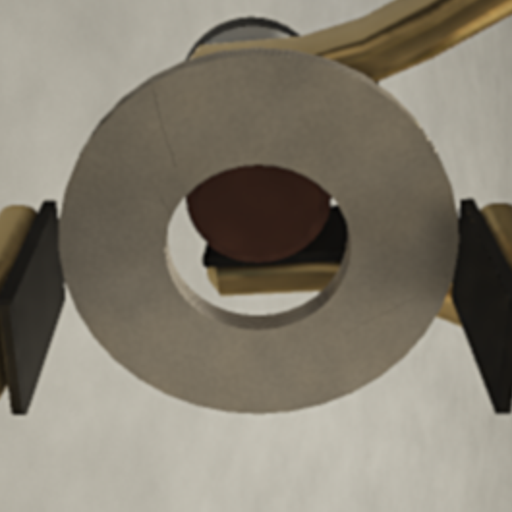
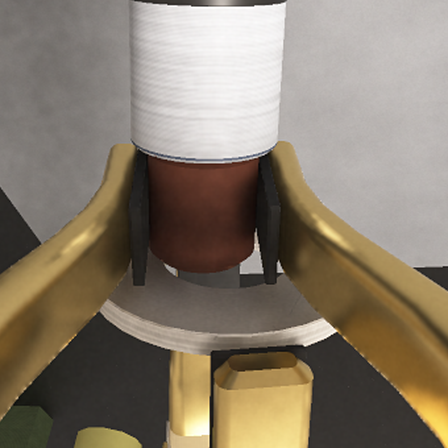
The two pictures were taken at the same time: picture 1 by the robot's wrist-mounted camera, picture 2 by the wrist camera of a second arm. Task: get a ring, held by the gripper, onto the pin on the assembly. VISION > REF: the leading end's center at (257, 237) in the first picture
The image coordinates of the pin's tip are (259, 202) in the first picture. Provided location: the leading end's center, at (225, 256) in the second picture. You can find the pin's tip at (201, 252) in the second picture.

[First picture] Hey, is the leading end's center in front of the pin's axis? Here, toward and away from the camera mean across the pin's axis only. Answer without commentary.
No
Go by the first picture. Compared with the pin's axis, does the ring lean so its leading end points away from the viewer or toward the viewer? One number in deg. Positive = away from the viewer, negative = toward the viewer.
-1
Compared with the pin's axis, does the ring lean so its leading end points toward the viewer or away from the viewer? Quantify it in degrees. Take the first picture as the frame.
Toward, 1°
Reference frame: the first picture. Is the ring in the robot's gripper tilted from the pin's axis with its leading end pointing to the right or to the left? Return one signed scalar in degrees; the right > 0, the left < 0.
+1
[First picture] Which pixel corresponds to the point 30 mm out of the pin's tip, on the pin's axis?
(265, 301)
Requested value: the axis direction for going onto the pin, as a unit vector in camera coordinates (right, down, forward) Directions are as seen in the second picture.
[0.02, -0.94, -0.34]
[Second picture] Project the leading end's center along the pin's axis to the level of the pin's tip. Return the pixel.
(225, 251)
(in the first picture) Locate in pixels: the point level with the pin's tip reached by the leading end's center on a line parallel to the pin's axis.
(257, 234)
